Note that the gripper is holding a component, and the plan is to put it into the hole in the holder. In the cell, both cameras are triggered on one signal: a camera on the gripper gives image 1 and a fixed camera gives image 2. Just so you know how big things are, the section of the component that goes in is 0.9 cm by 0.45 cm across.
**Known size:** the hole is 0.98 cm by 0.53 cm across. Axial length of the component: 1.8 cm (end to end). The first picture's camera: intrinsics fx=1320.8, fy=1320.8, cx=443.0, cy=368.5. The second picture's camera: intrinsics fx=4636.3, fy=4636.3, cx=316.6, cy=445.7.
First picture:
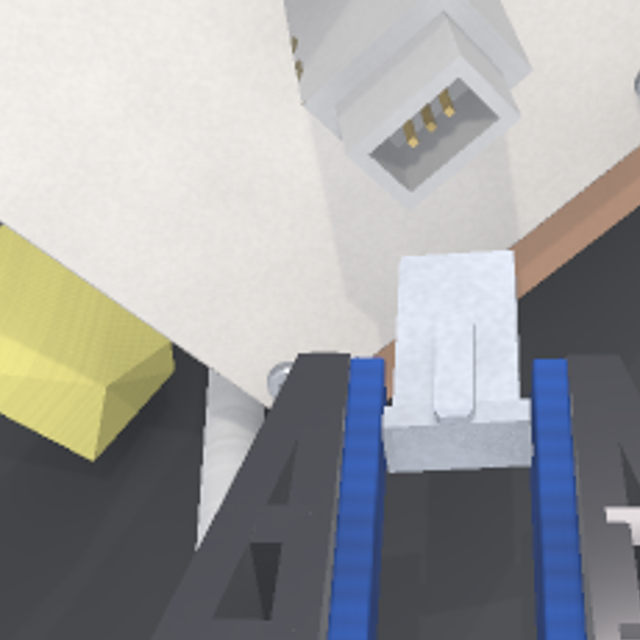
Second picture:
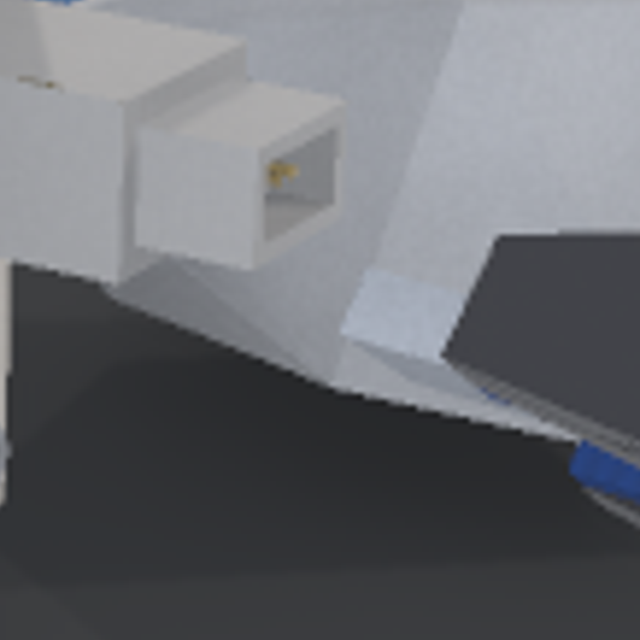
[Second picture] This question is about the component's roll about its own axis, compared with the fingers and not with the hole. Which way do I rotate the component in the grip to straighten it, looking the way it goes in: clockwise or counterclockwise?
clockwise

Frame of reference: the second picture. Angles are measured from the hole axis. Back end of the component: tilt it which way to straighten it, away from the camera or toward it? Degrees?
Away from the camera, 12.0°

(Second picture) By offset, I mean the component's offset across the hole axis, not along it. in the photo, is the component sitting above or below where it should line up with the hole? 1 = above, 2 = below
2

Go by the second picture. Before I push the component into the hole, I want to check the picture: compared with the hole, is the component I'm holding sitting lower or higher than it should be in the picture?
lower

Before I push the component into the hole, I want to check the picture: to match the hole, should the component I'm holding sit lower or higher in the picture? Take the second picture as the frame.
higher

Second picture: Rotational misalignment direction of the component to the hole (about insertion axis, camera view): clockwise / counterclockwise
clockwise

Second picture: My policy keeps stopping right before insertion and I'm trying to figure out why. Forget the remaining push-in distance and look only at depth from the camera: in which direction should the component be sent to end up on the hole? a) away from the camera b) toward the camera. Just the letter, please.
a

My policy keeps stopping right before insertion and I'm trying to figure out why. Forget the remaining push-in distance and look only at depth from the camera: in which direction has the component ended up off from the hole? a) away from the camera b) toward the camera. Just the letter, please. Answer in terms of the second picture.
b

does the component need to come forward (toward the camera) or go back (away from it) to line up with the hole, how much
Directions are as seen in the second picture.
back, 1.9 mm
